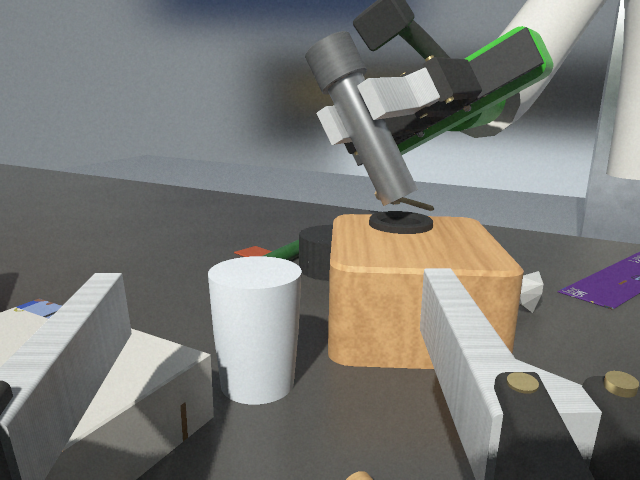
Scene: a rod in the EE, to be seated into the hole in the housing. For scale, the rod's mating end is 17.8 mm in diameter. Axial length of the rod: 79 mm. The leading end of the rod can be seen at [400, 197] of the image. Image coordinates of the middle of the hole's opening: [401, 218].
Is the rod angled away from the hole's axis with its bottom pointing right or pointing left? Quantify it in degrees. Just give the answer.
29 degrees right

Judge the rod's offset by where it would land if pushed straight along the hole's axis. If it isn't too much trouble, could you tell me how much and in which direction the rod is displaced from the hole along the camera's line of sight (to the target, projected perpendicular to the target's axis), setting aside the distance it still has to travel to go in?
4.1 mm away from the camera

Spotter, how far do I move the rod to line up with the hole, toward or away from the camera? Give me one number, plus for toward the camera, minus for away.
+4.1 mm

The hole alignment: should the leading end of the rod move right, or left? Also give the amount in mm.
0.7 mm right

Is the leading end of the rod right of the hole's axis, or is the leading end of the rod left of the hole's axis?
Left

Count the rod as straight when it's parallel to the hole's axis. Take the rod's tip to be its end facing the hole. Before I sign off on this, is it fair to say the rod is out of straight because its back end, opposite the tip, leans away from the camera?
Yes

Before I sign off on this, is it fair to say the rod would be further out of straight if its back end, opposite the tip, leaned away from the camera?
Yes
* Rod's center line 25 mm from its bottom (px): [377, 149]
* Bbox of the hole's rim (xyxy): [380, 213, 421, 223]
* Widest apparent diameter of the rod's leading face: 38 px
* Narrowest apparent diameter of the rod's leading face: 0 px
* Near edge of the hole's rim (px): [400, 223]
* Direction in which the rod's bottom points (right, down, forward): [0.43, 0.90, 0.00]
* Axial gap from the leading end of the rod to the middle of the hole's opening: 8.8 mm
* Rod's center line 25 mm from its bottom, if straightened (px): [404, 143]
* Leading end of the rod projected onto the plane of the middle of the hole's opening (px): [399, 216]
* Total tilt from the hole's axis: 31 degrees
